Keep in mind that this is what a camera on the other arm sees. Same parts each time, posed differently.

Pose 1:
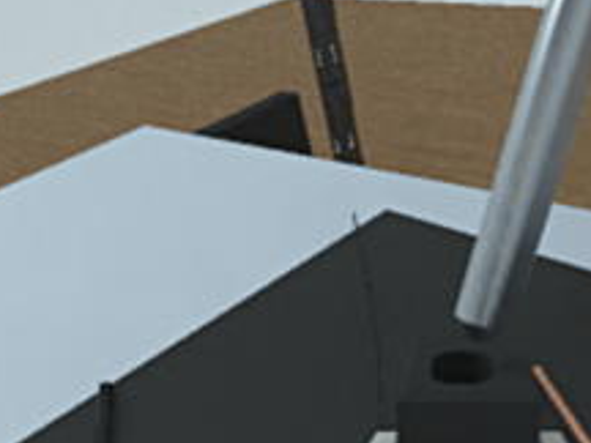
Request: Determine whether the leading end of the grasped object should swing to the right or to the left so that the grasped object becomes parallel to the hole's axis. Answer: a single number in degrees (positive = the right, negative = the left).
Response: 16

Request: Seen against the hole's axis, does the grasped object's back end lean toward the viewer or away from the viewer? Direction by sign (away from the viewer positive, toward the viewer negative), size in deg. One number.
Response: 1

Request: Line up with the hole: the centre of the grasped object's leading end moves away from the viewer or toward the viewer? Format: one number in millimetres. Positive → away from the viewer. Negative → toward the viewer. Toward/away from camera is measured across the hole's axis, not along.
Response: -0.3
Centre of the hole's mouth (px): (461, 366)
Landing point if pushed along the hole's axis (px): (479, 366)
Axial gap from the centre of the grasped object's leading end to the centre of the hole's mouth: 6.5 mm

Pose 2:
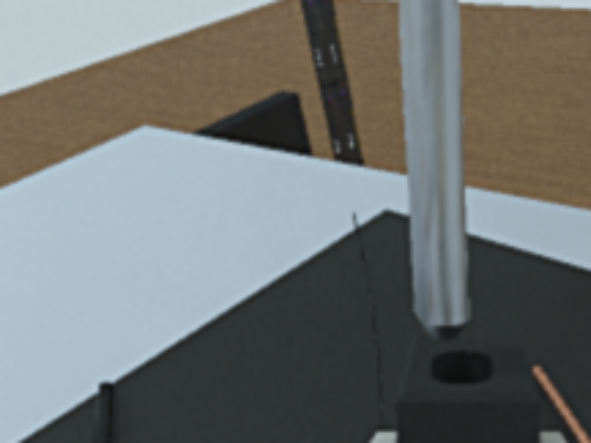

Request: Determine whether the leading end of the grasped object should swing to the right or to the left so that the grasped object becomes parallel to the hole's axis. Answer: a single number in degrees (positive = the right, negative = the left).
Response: -2

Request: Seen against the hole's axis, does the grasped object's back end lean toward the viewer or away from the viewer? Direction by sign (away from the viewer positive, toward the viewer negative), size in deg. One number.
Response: 0

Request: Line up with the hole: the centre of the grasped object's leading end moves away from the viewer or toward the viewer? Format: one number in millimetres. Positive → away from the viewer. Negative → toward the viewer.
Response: -2.3
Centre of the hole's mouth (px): (461, 366)
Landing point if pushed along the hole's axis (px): (442, 362)
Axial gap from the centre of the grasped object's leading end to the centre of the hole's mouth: 6.3 mm
